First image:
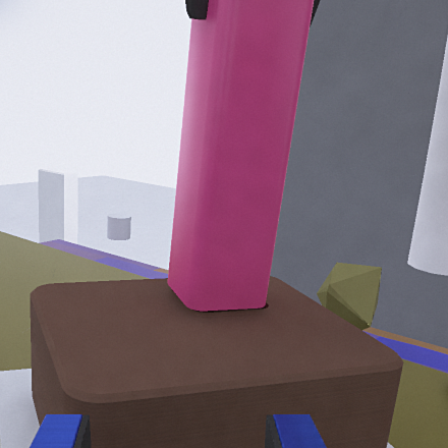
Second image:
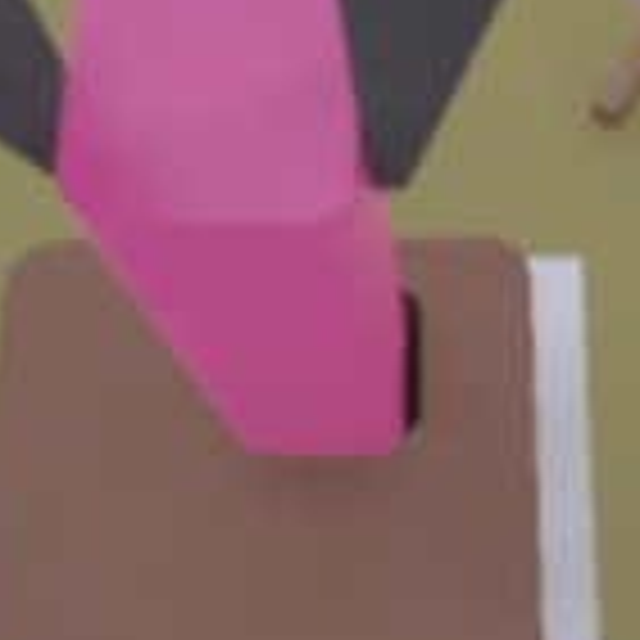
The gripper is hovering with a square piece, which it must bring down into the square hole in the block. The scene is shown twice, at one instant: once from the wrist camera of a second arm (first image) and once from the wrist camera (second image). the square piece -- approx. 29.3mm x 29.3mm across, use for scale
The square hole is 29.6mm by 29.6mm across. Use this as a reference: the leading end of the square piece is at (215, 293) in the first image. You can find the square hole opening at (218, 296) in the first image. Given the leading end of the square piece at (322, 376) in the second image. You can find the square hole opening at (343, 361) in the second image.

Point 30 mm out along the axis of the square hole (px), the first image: (226, 215)
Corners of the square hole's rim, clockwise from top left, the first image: (167, 286), (238, 282), (274, 308), (195, 313)
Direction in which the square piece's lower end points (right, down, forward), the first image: [-0.09, 0.92, 0.38]
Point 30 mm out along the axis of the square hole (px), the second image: (324, 297)
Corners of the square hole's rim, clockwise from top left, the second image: (267, 289), (423, 287), (422, 436), (259, 437)
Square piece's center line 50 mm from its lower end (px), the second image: (285, 280)
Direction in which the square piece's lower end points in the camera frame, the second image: [0.00, 0.28, 0.96]
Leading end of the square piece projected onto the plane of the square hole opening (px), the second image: (323, 381)
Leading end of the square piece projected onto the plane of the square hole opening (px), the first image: (214, 301)

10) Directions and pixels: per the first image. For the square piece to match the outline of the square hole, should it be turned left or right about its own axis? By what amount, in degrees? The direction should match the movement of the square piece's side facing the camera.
Right, 0.4°

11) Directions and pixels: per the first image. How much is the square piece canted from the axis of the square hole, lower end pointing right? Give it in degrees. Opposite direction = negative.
-2.1

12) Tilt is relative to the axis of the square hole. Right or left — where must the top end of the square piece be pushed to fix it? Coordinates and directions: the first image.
It must be pushed to the left.

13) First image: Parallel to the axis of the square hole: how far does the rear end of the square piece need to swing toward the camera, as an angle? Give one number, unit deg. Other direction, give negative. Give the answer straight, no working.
-3.1

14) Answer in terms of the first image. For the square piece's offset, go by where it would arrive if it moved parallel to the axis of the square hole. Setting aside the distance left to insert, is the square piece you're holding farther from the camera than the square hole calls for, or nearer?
Nearer

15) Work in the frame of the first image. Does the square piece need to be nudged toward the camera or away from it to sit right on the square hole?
Away from it
